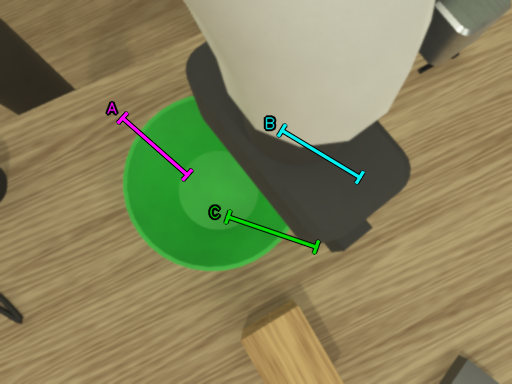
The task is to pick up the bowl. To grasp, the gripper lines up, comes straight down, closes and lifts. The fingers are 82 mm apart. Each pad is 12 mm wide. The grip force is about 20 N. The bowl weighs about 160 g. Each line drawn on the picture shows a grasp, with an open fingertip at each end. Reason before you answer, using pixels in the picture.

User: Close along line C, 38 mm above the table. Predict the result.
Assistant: Open fingertips: (228, 216) and (316, 247)
Way in: clear.
The fingers overlap it by 22 mm from their tips.
Width at the pads: 19 mm
Once gripped, the pads press on it about 30° from head-on.
Weight: about 160 g
Center of mass: (216, 186), 68 mm horizontally from the middle of where it's gripped
That's more twist than the pads can resist.
Answer: It swings in the fingers, since they grip too far from its center of mass.
